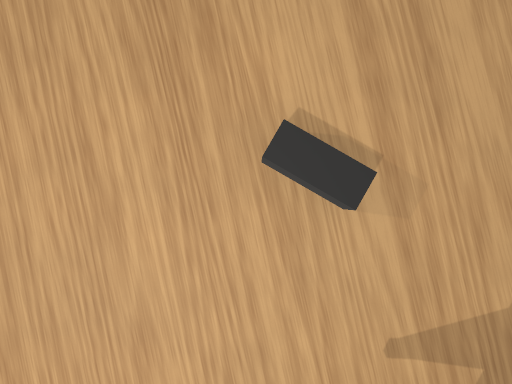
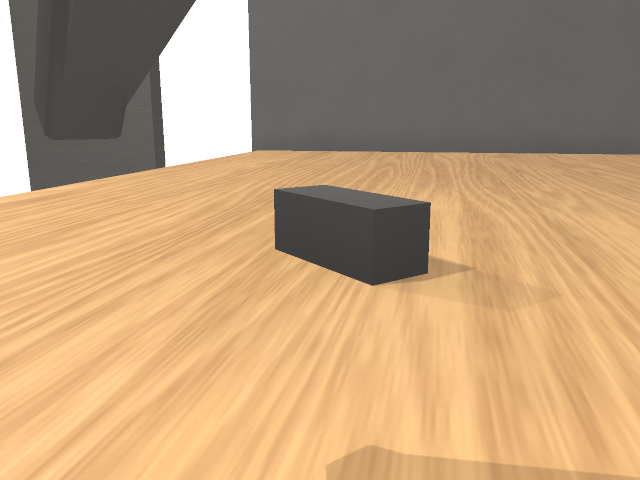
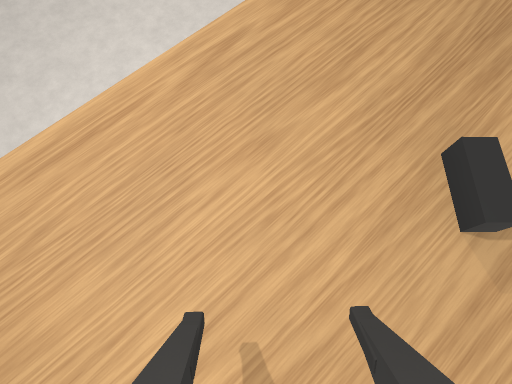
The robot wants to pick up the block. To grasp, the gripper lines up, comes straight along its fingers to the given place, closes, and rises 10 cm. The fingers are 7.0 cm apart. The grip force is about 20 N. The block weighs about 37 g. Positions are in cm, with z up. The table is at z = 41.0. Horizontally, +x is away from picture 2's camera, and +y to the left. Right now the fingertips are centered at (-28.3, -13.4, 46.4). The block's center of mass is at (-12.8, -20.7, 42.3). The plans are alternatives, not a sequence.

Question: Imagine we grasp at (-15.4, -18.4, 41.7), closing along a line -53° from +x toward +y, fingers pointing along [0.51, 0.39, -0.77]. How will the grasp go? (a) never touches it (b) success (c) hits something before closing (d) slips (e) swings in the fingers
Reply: c

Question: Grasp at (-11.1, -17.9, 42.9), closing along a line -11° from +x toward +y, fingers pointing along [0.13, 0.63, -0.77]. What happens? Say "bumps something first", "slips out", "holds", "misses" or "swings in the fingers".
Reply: slips out

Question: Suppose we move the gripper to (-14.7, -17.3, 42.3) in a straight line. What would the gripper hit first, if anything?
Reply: The block

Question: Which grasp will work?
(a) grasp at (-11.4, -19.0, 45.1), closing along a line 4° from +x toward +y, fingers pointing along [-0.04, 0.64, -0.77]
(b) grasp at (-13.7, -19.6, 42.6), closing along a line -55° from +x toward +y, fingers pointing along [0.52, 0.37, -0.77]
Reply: (b)

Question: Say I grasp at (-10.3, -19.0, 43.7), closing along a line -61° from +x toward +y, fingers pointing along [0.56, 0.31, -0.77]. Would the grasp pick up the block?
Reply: No

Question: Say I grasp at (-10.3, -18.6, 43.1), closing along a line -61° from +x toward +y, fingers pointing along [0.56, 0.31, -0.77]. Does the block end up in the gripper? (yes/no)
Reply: yes

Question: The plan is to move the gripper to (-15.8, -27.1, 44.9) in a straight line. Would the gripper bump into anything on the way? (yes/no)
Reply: no

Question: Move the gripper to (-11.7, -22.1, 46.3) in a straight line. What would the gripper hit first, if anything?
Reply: Nothing

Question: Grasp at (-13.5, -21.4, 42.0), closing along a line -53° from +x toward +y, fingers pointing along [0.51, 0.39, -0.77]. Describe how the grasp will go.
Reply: It's held firmly, and lifts cleanly.

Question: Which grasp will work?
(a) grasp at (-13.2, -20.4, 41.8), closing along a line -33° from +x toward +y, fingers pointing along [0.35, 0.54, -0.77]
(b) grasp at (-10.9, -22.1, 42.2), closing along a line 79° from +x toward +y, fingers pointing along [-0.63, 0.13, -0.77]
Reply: (a)

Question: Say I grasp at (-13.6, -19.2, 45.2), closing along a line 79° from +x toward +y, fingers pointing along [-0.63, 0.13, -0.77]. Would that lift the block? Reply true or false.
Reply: false

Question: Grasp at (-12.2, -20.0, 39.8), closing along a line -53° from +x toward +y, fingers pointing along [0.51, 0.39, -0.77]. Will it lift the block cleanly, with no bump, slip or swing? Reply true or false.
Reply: false

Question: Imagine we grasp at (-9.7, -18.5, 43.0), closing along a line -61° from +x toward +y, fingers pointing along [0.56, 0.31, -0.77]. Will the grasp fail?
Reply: No

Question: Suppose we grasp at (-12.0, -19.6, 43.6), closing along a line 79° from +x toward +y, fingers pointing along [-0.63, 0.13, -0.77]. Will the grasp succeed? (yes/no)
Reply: no
